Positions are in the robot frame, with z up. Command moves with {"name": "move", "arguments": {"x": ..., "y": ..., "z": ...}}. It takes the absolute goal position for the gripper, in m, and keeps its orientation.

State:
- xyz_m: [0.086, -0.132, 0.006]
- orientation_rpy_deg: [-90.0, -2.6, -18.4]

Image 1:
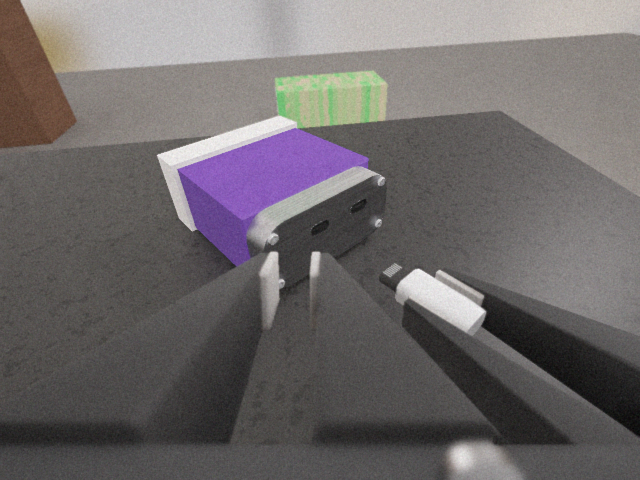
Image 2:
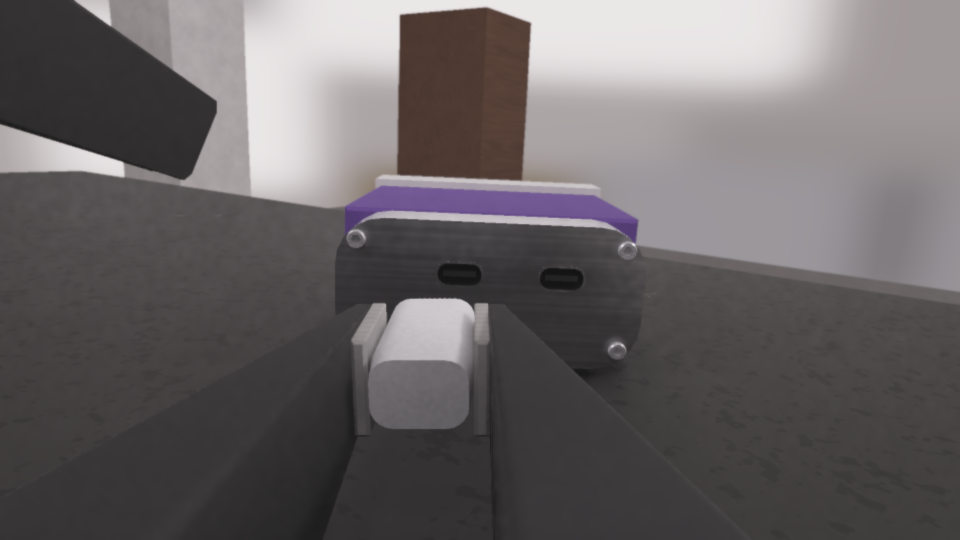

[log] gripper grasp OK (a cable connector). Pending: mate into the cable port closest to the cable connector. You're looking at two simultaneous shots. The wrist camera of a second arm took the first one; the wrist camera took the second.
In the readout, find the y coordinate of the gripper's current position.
-0.132
